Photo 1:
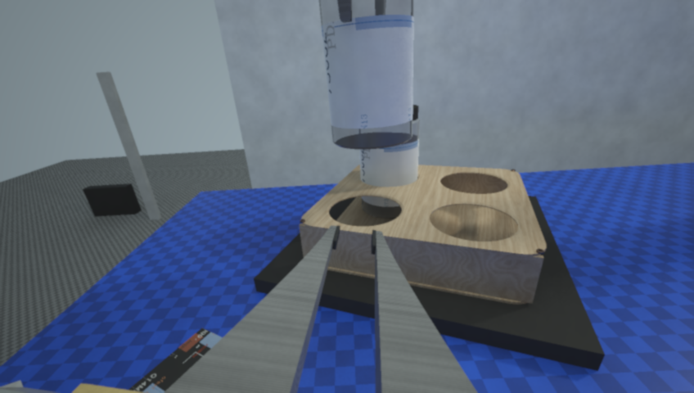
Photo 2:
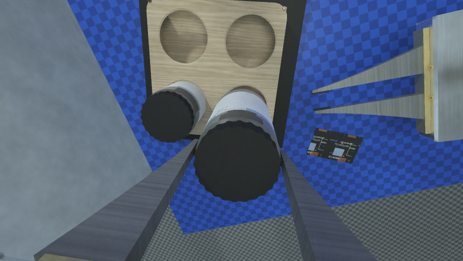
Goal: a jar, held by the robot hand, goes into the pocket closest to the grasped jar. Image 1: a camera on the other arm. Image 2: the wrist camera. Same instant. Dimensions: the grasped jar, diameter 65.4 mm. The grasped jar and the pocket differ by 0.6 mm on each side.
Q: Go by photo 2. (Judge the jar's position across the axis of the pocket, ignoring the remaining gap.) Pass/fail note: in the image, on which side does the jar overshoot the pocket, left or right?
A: Left

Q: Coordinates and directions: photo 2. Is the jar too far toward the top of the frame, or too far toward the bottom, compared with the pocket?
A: Too far toward the top
